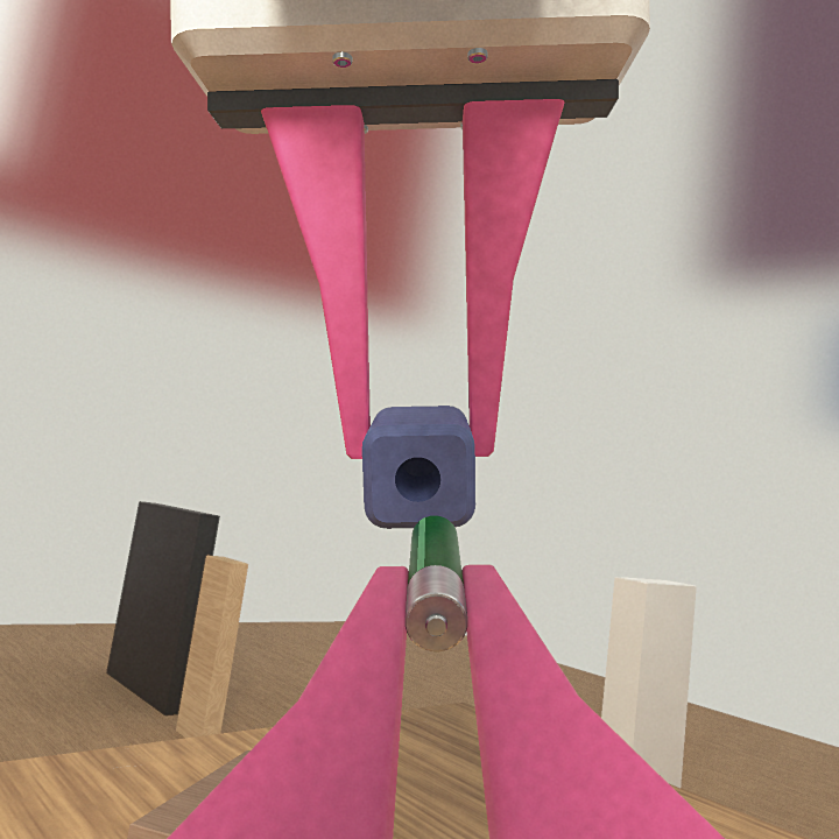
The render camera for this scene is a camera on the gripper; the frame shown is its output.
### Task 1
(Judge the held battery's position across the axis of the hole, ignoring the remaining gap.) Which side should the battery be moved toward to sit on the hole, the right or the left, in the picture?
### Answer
left
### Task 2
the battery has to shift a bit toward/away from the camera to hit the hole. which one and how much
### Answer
toward, 9.6 mm
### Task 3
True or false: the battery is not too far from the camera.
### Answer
False
